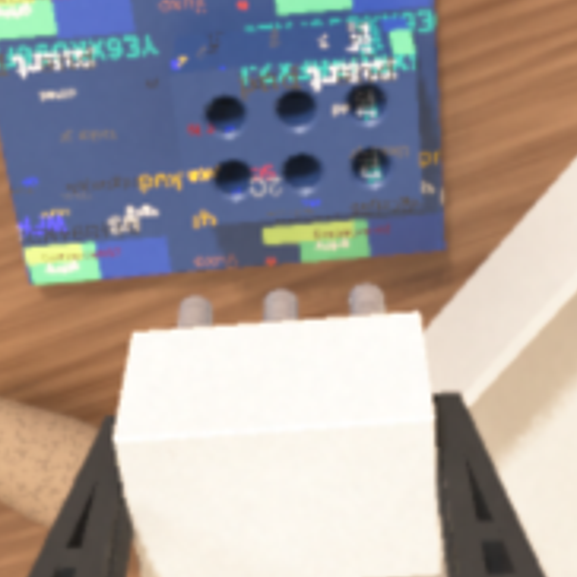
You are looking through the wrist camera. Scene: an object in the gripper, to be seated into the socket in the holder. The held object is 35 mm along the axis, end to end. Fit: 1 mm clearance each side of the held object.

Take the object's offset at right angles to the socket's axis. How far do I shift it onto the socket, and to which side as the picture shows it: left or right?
3 mm to the right
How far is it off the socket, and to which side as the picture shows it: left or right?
3 mm to the left
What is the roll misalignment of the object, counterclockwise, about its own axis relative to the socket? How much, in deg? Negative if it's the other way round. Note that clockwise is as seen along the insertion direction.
0
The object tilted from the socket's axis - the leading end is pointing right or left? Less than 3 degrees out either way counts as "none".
none
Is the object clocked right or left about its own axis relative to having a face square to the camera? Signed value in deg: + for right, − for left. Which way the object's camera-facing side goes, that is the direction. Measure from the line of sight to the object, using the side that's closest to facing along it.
-6
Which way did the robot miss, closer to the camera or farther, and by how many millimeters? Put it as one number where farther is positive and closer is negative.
+9 mm
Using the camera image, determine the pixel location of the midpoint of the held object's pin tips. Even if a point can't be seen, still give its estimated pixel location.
[285, 338]
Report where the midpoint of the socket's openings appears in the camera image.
[299, 142]
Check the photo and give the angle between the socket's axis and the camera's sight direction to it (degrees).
25 degrees
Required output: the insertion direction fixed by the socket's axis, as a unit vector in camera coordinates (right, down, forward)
[-0.02, -0.45, 0.89]
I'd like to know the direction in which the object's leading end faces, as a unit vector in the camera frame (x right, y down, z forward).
[-0.01, -0.48, 0.88]
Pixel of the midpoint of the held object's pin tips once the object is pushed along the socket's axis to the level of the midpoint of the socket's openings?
[282, 189]
